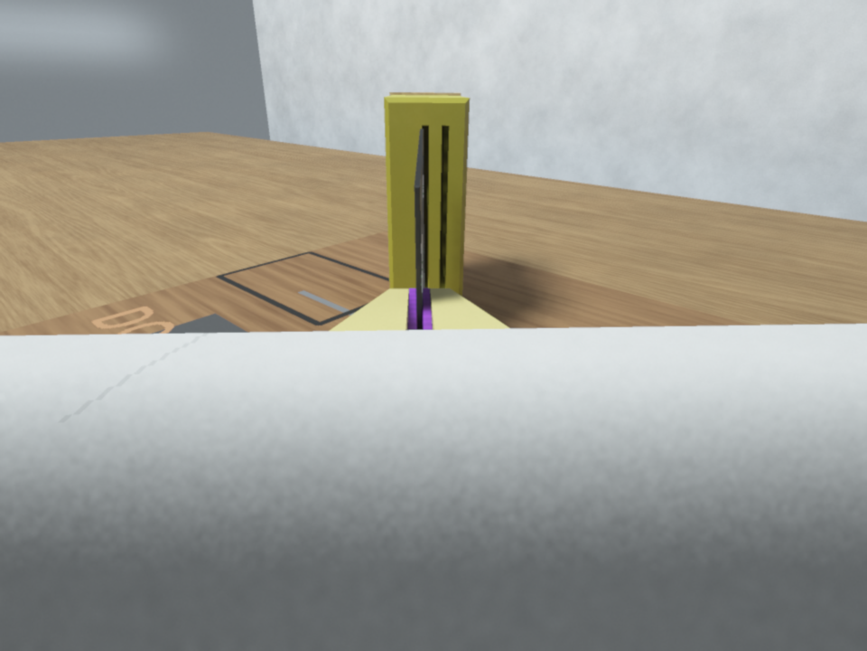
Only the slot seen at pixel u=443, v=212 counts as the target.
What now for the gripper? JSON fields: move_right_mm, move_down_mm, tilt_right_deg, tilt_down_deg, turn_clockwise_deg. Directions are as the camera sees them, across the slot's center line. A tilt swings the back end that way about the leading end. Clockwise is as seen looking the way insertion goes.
{"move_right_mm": 7.4, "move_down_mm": 0.3, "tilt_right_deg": 1, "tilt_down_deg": -1, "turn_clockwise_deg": 1}
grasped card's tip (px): [422, 217]
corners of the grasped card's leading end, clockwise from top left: [420, 133], [422, 133], [424, 289], [421, 289]
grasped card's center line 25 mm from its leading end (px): [421, 240]
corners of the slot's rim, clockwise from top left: [441, 125], [449, 125], [445, 288], [439, 288]
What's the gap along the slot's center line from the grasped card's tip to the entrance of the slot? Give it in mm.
Can't tell exactly from nearly end-on: roughly 1 to 19 mm. A side view would settle it.
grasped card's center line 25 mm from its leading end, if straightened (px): [422, 238]
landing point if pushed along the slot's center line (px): [422, 212]
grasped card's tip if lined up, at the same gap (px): [444, 218]
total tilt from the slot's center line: 1°
